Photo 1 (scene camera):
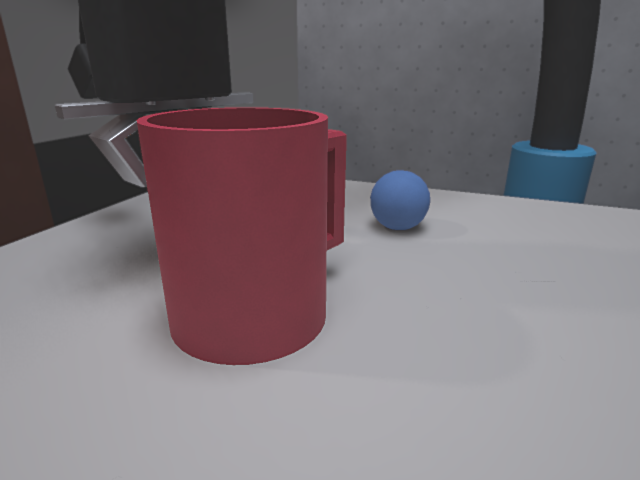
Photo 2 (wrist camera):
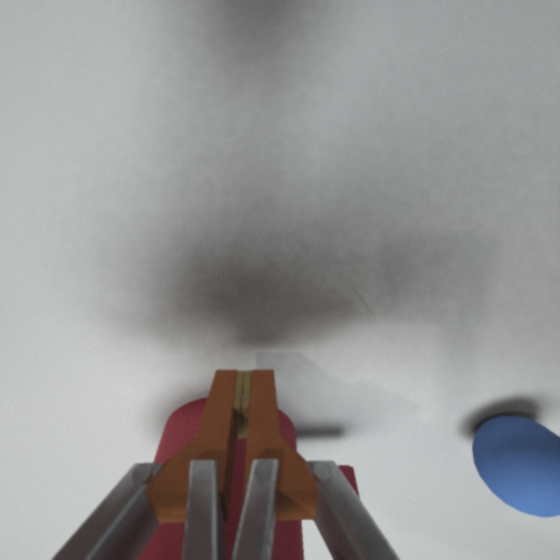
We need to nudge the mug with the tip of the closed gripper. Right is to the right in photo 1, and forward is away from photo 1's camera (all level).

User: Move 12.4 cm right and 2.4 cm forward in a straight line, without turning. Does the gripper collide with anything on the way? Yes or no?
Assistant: Yes
